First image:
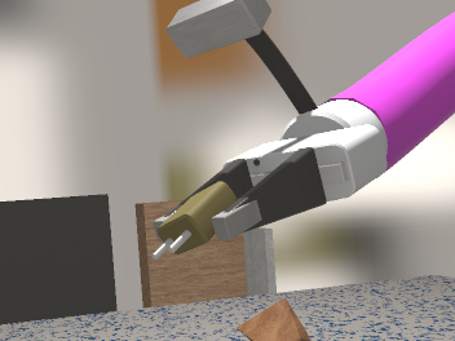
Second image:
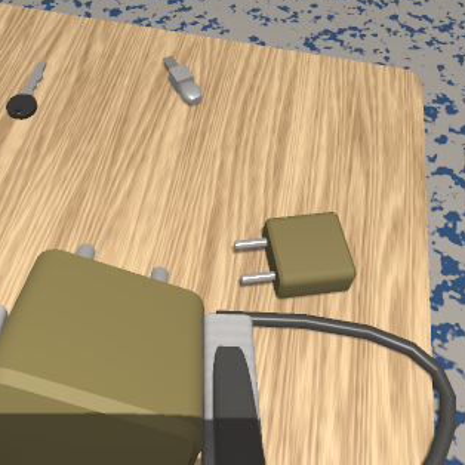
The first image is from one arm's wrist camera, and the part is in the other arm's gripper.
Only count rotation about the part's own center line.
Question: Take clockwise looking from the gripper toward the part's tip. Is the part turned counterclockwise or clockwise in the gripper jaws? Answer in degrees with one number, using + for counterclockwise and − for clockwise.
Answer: -17
